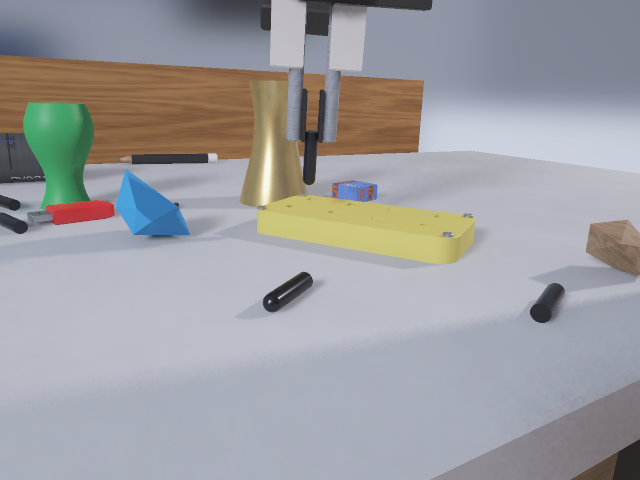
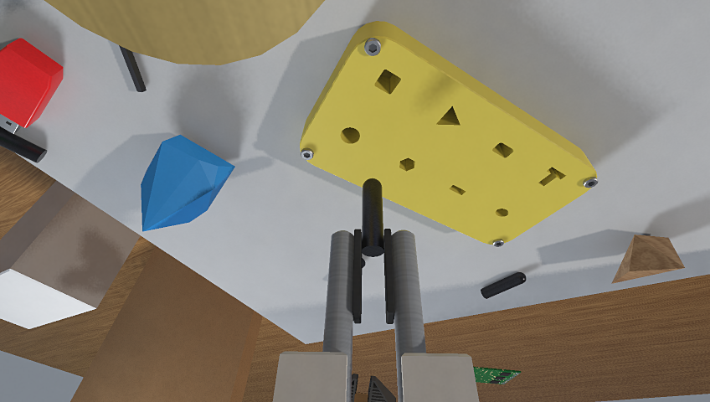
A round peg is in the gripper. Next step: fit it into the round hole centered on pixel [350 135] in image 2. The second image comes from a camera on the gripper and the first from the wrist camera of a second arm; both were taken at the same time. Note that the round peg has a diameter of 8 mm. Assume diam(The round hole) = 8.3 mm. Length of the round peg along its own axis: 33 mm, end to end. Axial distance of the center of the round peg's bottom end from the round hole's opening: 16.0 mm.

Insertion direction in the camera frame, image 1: [-0.03, 0.96, 0.26]
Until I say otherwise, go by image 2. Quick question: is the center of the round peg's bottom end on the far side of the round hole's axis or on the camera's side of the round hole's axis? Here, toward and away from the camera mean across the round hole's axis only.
Far side
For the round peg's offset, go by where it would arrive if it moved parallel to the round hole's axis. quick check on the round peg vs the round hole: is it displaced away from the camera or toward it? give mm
away from the camera, 10 mm
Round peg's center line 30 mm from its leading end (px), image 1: (311, 136)
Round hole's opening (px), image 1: (292, 206)
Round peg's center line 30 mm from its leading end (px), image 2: (372, 243)
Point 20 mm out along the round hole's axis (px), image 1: (292, 175)
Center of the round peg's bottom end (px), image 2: (372, 180)
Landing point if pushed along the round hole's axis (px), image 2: (372, 156)
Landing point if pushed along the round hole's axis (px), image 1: (308, 210)
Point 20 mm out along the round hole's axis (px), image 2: (347, 166)
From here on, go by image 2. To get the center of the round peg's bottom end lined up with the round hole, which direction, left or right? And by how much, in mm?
Left, 10 mm
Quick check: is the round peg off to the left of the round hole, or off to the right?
It's off to the right.
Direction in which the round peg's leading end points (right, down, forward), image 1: [-0.06, 0.93, 0.36]
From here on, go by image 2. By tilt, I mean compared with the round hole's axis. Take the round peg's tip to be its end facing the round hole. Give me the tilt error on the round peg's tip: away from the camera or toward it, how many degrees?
Toward the camera, 6°
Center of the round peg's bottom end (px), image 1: (308, 184)
